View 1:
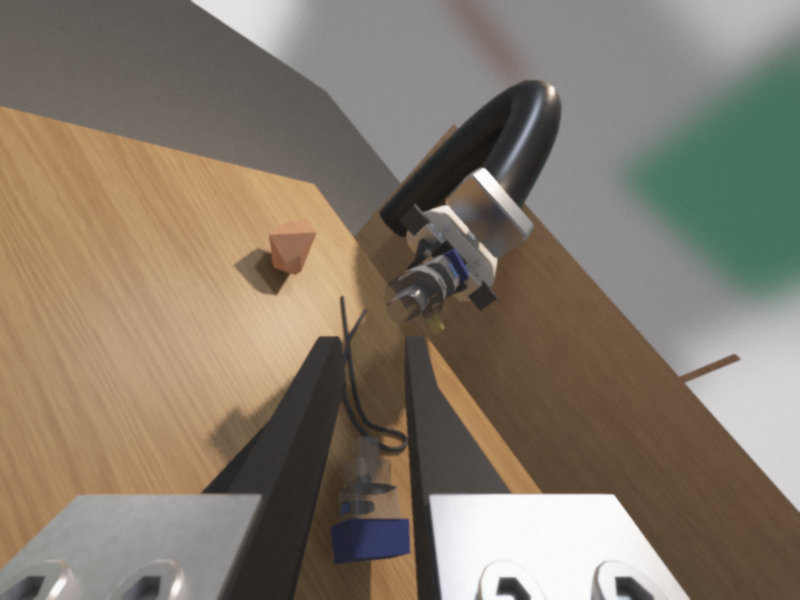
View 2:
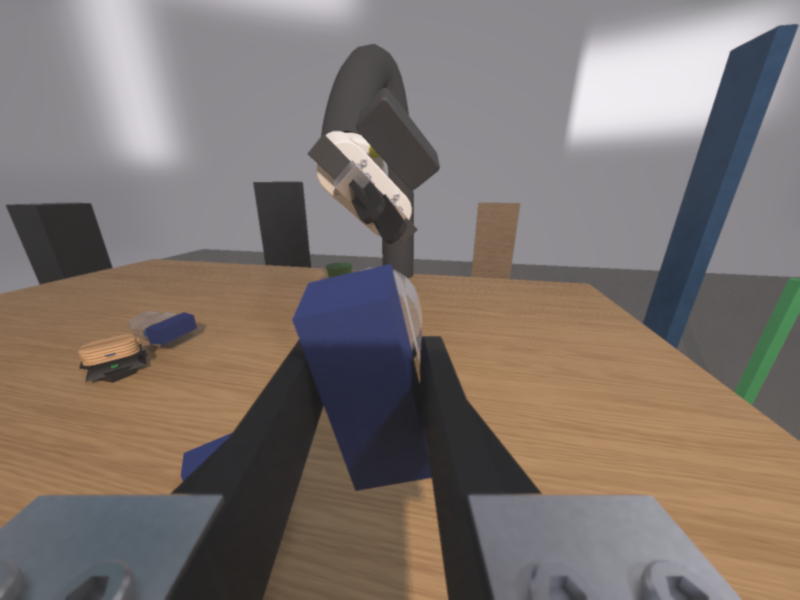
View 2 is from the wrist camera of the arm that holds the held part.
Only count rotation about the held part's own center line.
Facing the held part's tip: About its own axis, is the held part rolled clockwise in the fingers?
Yes
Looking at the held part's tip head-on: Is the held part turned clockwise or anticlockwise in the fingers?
Clockwise
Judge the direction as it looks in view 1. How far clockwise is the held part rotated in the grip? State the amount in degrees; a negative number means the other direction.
13
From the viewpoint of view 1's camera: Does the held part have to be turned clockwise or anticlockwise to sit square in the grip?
Anticlockwise
